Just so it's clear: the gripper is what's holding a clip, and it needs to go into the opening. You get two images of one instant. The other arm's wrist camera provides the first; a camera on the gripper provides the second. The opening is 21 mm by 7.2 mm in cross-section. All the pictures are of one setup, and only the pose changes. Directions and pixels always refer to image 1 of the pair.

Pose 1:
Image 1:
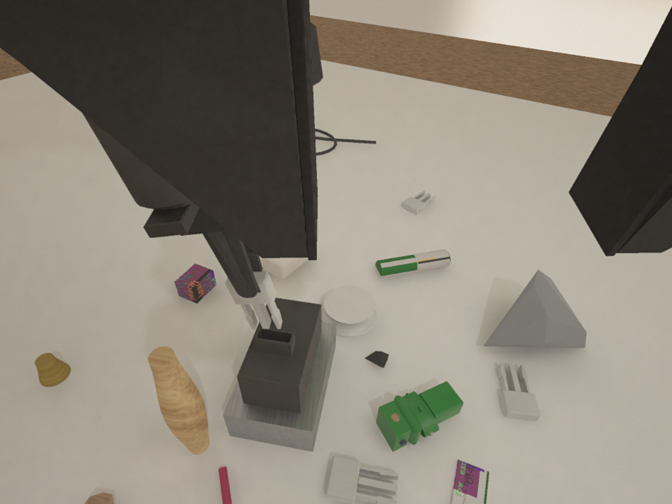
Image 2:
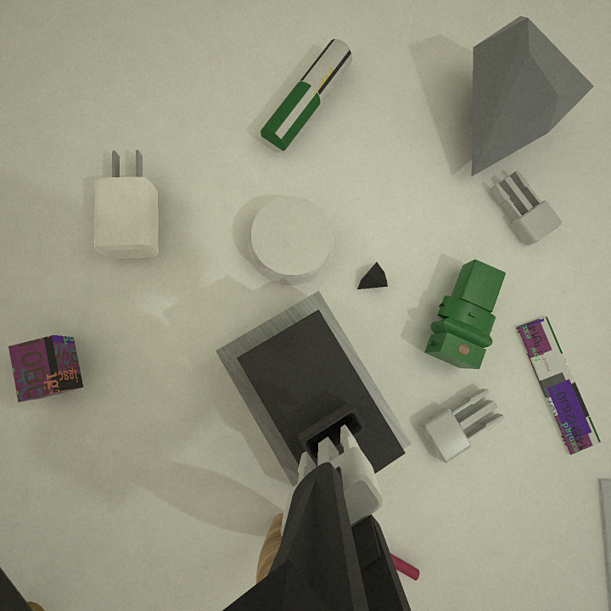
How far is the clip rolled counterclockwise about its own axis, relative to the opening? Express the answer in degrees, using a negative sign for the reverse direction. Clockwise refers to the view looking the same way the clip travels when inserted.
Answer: +4

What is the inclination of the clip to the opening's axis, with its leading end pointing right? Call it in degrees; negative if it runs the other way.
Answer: +11

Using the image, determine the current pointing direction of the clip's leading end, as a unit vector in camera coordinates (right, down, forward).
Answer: [0.16, 0.73, 0.66]

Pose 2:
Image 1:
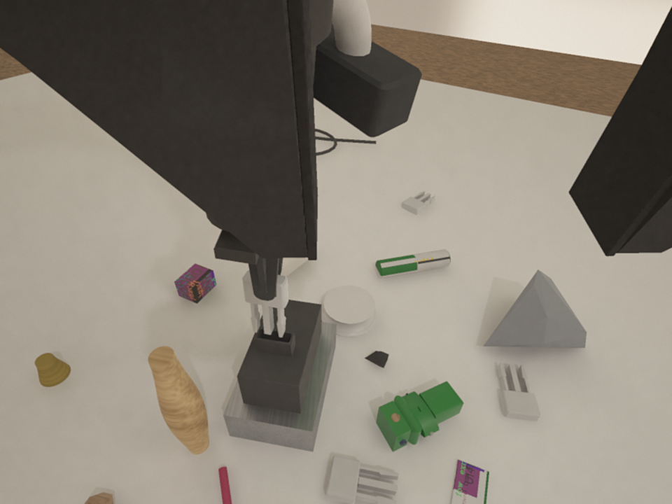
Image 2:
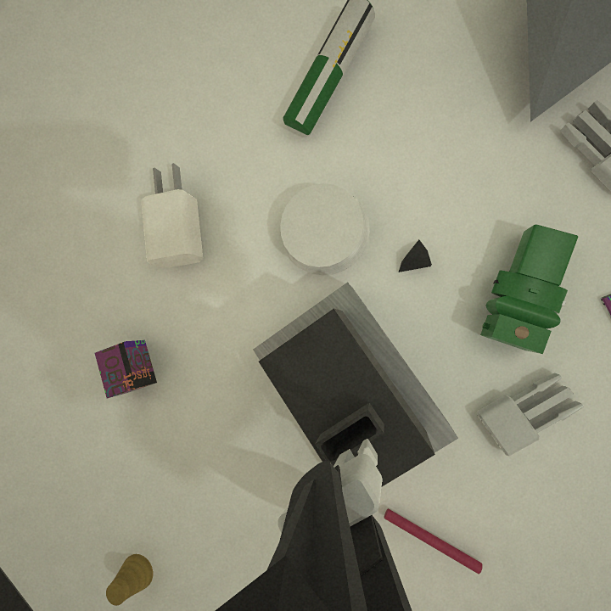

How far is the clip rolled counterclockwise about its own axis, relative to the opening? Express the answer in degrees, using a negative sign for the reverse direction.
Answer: -2

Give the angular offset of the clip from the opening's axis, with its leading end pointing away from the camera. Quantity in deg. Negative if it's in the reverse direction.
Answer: -3

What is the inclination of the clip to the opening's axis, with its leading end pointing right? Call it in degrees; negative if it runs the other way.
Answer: -2

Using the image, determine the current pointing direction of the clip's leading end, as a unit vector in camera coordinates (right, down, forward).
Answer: [-0.04, 0.80, 0.60]

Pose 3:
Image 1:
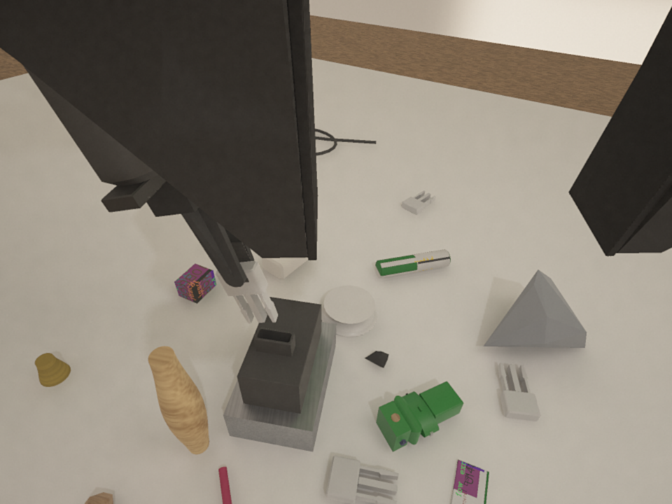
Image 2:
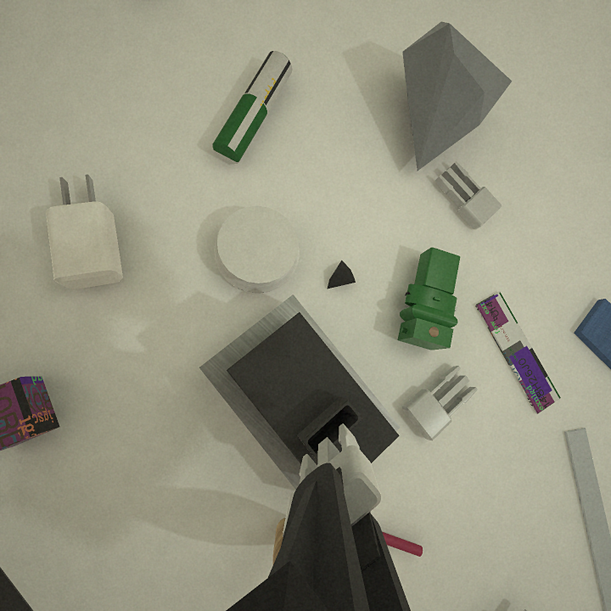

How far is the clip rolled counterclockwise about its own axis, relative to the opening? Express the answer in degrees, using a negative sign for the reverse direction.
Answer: +2

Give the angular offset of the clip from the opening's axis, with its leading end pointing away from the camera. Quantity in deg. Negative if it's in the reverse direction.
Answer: -6

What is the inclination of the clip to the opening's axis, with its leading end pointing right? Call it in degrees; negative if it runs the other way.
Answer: +14

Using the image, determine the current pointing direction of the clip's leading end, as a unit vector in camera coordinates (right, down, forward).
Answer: [0.24, 0.77, 0.60]

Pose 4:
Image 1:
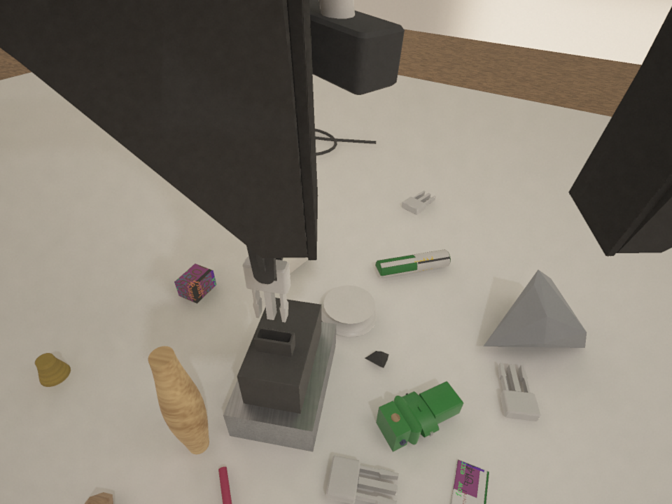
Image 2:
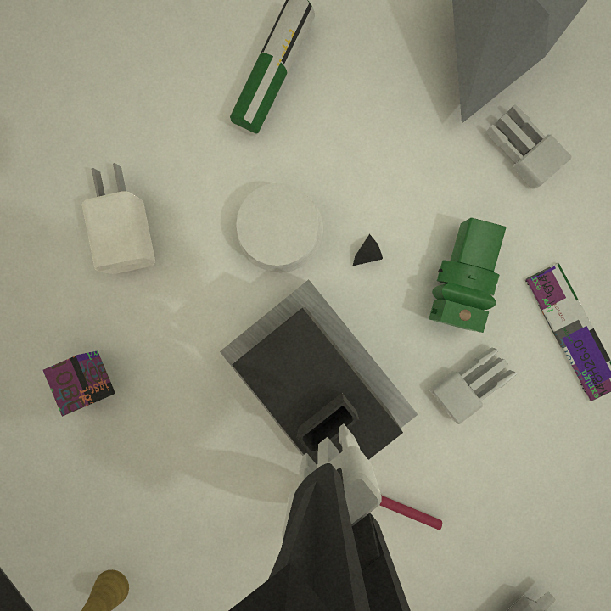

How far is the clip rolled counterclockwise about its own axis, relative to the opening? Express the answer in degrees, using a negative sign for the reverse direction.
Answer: 0

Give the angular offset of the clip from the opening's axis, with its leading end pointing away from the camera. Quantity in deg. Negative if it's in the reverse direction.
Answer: 0

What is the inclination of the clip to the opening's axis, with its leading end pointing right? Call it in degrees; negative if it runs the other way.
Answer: 0

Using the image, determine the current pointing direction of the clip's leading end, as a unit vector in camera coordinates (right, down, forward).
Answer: [-0.02, 0.76, 0.65]

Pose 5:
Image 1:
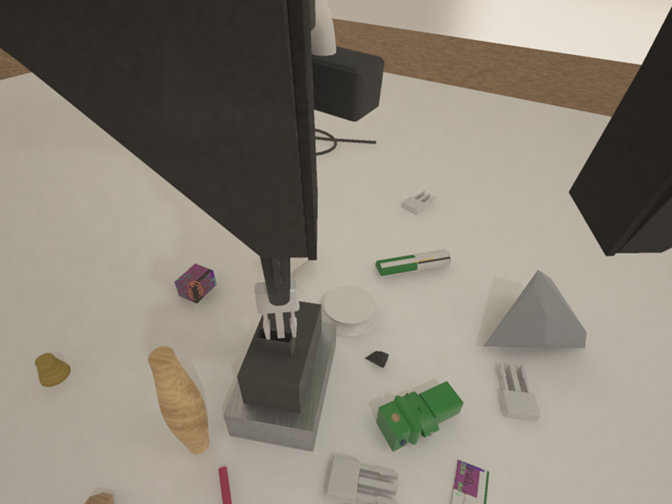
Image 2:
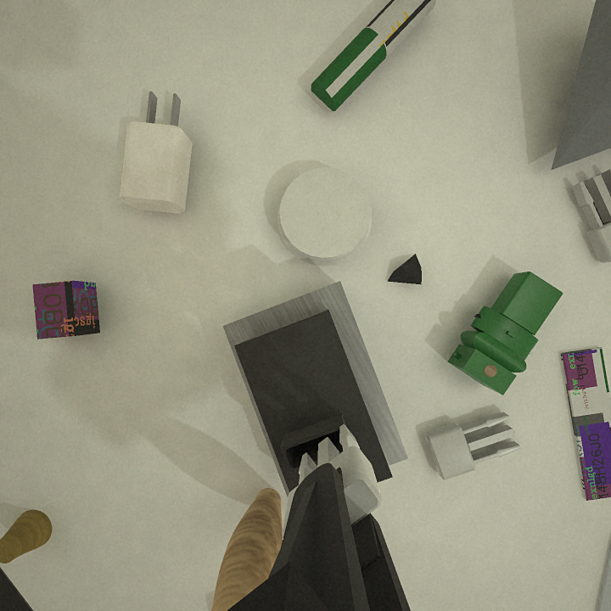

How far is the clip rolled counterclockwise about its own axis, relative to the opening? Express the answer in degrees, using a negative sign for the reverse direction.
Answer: +17

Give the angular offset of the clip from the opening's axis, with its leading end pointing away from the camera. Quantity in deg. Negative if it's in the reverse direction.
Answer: 0

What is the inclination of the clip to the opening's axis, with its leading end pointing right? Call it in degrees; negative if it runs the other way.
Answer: 0

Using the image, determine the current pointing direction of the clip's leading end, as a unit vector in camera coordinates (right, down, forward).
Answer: [-0.02, 0.76, 0.65]
